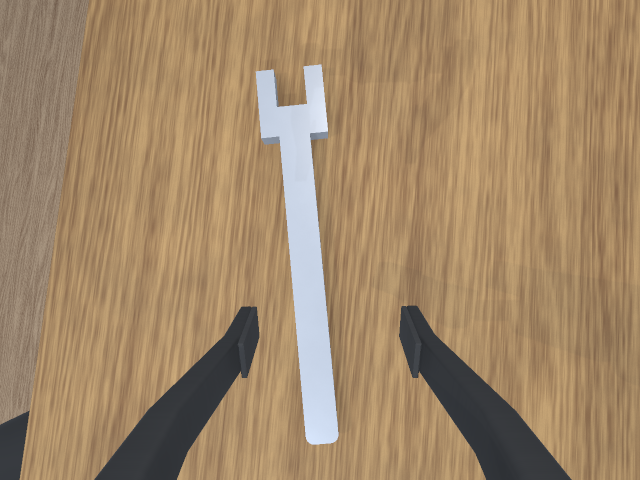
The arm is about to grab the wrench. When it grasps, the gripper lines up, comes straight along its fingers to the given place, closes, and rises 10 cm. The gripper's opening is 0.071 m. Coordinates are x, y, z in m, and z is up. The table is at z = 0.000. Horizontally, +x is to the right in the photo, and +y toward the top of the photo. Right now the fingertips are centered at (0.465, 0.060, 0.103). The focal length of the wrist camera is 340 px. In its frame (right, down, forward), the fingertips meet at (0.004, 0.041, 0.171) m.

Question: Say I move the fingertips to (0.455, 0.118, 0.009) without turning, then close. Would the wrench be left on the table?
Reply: No

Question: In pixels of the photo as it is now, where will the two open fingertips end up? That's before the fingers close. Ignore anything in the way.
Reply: (271, 228) and (360, 227)

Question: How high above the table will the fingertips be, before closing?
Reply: 0.009 m
